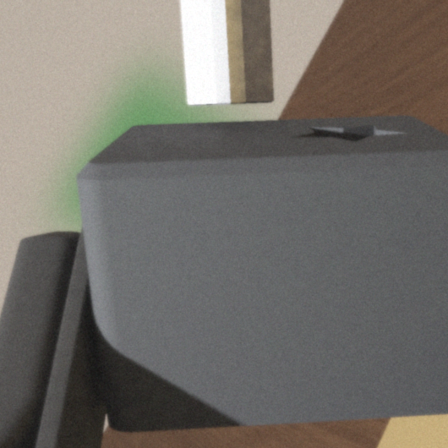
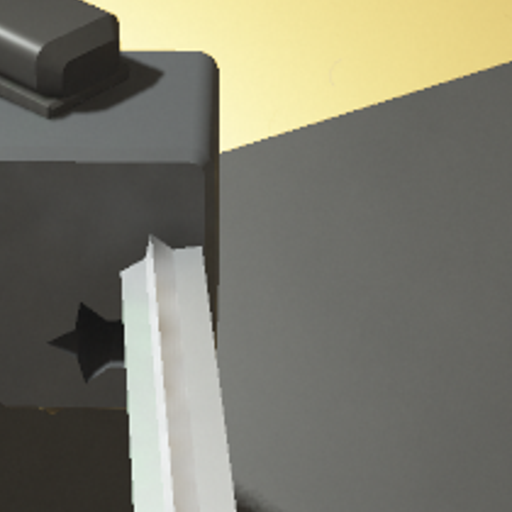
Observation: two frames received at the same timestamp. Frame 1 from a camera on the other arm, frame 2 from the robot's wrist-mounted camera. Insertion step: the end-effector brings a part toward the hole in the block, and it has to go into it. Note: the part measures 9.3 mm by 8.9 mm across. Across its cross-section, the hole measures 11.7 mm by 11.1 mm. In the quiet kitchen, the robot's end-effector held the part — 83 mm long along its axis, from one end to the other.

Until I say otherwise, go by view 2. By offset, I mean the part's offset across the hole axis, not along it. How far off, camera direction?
12.7 mm too close to the camera.

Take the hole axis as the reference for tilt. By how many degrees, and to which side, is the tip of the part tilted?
5° to the left

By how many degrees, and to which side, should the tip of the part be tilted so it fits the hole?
5° to the right

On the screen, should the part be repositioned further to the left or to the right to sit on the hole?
It should be repositioned further to the left.

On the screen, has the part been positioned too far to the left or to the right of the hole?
It has been positioned too far to the right.

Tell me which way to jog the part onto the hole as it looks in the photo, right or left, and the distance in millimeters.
Left, 6.5 millimeters
